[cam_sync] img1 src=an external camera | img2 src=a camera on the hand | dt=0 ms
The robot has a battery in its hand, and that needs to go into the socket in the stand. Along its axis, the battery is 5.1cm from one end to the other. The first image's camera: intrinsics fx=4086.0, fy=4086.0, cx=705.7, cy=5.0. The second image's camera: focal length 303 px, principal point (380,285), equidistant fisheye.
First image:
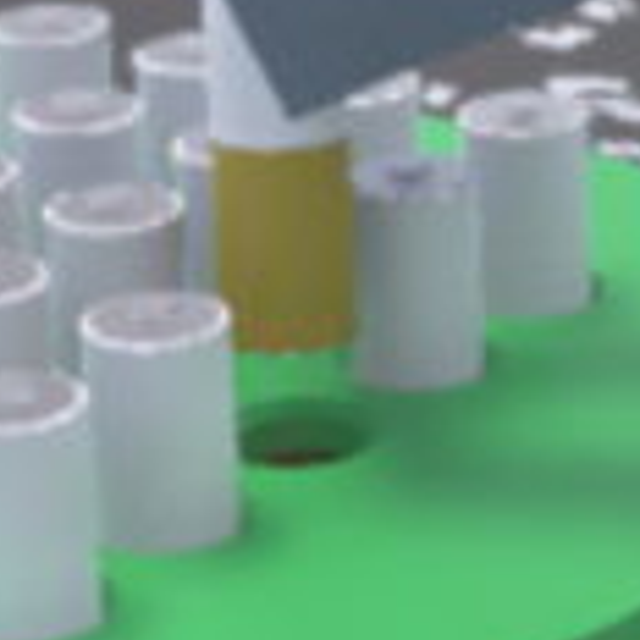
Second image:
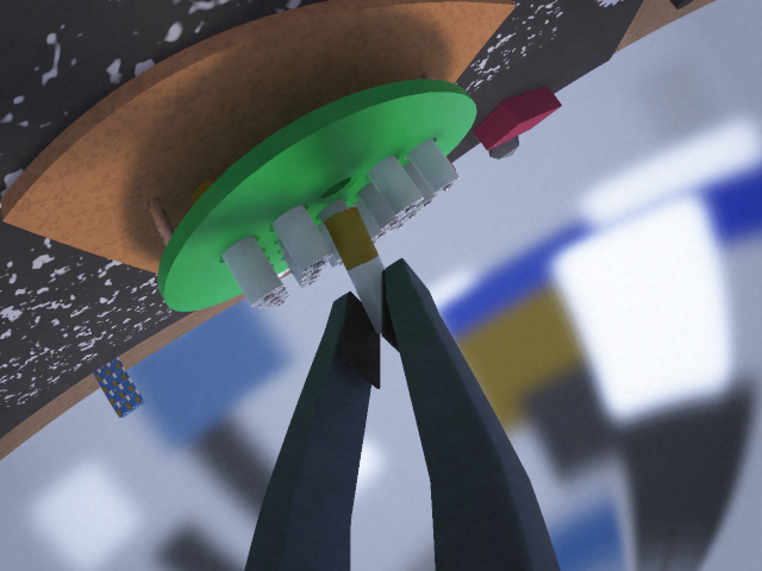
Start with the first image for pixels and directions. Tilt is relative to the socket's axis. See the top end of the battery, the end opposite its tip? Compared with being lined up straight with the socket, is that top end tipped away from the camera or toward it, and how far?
Away from the camera, 9 degrees.
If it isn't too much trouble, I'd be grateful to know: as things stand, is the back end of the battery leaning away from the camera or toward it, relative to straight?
Away
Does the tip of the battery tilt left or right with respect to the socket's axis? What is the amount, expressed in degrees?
0°
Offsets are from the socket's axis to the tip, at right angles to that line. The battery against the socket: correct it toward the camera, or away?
toward the camera
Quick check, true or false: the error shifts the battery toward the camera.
False
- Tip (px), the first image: (288,339)
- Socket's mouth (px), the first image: (297,431)
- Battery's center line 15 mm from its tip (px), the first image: (283,198)
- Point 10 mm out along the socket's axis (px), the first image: (292,342)
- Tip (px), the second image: (340,214)
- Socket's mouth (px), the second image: (337,190)
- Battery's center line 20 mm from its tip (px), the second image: (361,259)
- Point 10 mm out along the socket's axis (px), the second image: (351,210)
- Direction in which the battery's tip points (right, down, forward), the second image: [-0.42, -0.90, -0.12]
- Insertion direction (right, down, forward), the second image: [-0.55, -0.83, -0.07]
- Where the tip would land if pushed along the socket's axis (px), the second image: (329,197)
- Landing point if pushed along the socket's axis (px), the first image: (292,413)
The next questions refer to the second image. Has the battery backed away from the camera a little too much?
Yes
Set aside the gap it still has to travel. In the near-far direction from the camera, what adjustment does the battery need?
Move it nearer the camera.
